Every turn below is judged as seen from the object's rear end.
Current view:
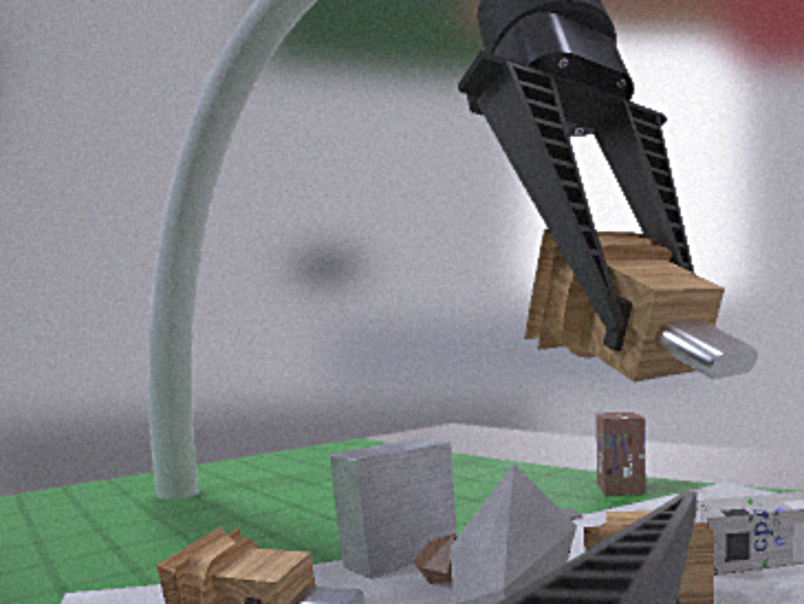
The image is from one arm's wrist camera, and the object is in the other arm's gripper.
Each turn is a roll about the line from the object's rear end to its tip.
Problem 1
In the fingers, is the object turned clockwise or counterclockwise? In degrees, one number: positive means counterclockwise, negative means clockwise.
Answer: -5.0
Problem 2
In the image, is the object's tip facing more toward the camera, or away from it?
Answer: toward
